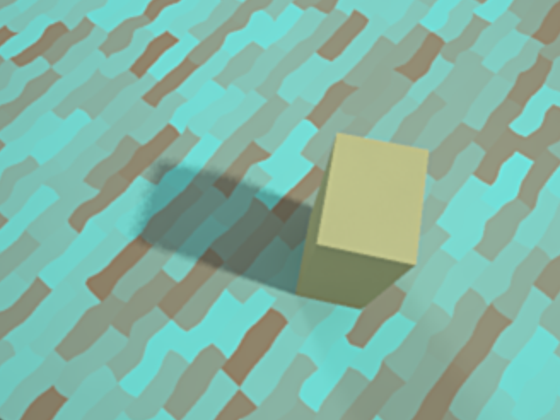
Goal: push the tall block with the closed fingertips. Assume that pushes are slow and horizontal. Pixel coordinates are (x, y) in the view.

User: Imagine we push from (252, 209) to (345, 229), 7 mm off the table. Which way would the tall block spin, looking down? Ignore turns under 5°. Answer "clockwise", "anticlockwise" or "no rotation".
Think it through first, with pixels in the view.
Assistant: In the view, it goes mostly right.
The center of mass is at (350, 234). Projected to the push's height, it's at (337, 256).
The push's line passes above the center of mass.
Pushing right, above the center of mass, turns it clockwise.
Answer: clockwise
